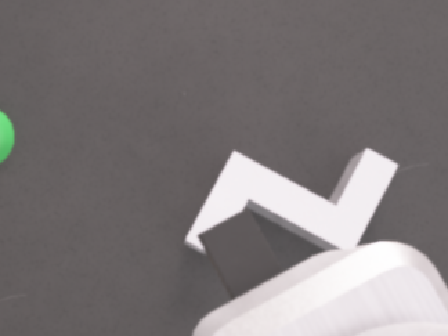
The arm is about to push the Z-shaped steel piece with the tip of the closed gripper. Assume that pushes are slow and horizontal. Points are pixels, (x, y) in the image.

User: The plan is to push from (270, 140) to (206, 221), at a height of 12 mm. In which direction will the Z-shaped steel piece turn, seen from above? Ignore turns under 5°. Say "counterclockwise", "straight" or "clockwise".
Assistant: counterclockwise
